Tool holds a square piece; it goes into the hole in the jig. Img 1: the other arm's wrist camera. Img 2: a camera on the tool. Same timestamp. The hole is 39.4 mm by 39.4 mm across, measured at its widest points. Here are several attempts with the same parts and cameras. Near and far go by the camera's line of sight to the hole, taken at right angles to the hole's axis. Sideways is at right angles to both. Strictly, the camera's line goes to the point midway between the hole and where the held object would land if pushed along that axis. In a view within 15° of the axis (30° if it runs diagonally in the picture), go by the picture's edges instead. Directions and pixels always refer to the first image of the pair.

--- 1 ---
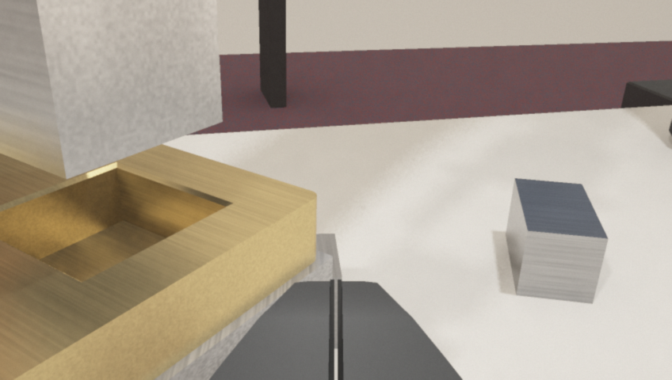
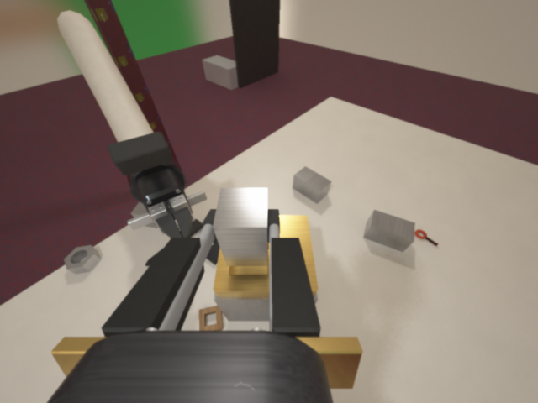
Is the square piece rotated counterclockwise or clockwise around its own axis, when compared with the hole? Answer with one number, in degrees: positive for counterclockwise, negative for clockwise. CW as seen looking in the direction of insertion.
0
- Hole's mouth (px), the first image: (102, 211)

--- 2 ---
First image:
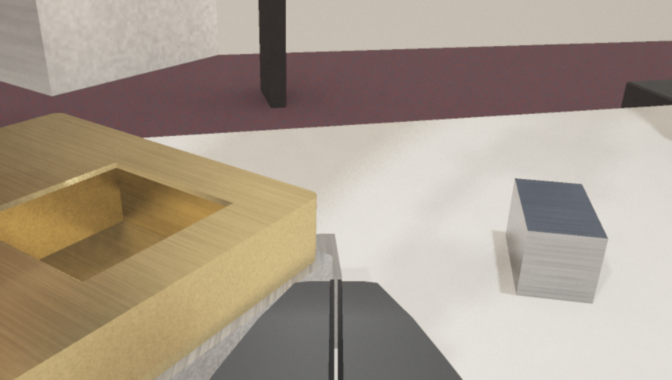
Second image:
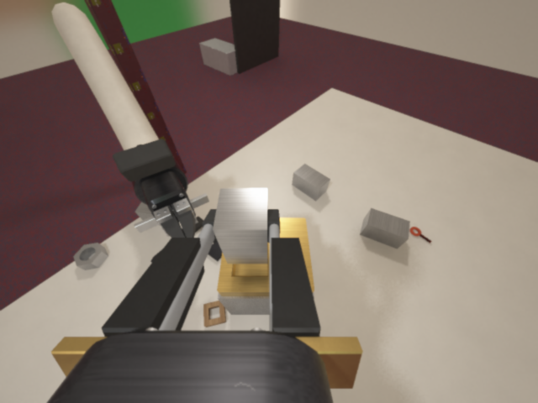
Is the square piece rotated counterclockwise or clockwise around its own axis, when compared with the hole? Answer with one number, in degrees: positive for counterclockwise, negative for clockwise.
0
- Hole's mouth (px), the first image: (102, 211)
